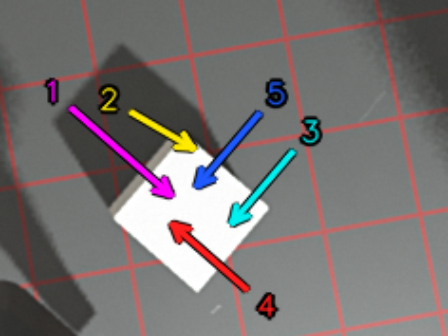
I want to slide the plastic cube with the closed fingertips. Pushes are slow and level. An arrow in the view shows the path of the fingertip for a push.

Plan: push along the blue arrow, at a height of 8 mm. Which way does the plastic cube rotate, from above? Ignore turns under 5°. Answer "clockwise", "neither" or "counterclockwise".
neither
